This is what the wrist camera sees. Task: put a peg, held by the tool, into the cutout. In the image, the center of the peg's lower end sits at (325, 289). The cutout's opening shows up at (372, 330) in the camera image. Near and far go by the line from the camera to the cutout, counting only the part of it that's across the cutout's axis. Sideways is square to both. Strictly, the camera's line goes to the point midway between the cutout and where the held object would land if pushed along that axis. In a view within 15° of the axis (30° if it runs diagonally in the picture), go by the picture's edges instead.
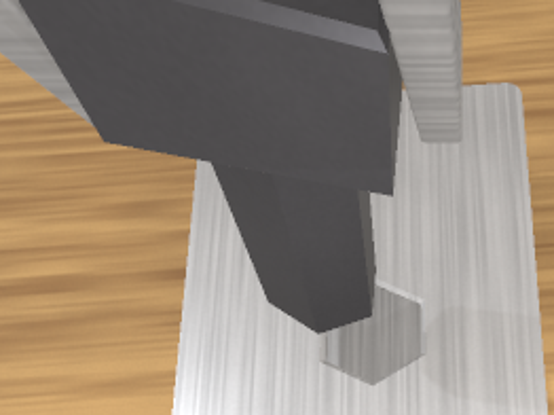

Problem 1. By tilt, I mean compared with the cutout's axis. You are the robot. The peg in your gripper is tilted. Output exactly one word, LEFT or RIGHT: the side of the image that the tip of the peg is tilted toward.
LEFT
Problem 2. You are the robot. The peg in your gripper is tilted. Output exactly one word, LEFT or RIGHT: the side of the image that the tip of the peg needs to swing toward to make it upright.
RIGHT
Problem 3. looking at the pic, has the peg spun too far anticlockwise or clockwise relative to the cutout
clockwise
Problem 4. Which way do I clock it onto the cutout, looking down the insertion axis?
Counterclockwise
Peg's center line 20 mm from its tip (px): (305, 206)
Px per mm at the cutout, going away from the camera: 4.0
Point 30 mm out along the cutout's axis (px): (314, 227)
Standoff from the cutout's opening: 14.5 mm
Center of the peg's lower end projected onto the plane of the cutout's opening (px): (351, 331)
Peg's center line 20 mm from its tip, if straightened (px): (272, 207)
